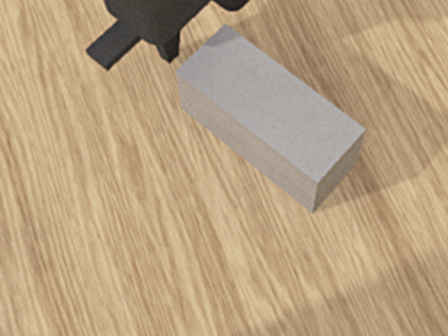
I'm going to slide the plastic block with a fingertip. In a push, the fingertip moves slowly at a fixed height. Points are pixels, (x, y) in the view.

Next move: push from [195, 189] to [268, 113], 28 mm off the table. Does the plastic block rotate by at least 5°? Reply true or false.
false
